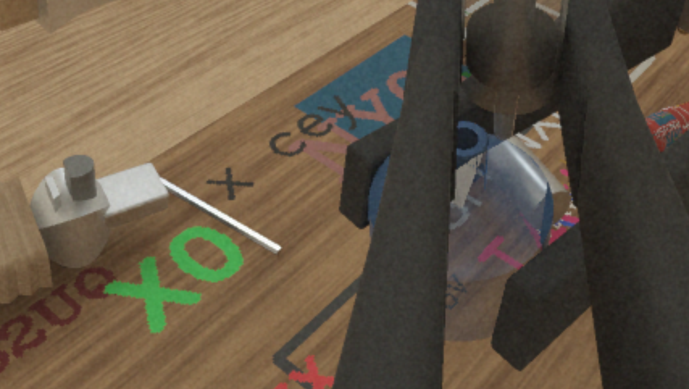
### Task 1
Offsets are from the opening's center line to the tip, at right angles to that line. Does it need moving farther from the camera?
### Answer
No.
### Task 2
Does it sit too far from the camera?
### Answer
Yes.
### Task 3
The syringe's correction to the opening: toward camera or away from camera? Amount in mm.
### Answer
Toward camera, 1.6 mm.
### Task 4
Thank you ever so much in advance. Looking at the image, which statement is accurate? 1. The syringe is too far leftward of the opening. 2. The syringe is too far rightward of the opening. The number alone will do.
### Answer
2
